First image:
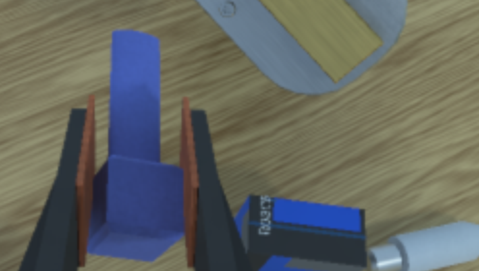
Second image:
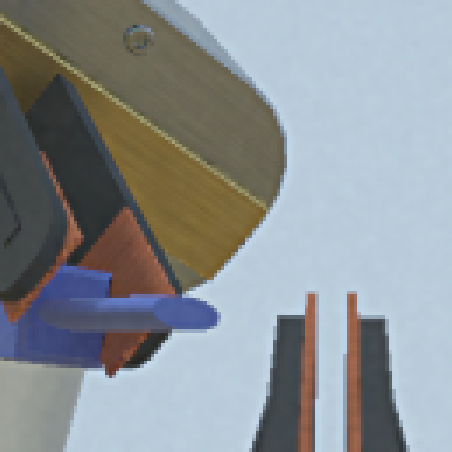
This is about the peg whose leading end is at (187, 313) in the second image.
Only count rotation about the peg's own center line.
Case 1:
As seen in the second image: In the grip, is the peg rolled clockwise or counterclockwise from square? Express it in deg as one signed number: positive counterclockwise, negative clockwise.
20
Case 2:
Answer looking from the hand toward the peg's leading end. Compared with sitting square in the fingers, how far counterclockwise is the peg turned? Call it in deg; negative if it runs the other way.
-20
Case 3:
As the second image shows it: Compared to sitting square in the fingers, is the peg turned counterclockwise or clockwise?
Counterclockwise
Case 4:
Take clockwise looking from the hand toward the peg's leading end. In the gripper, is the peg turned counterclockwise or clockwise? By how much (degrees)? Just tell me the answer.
Clockwise, 20°
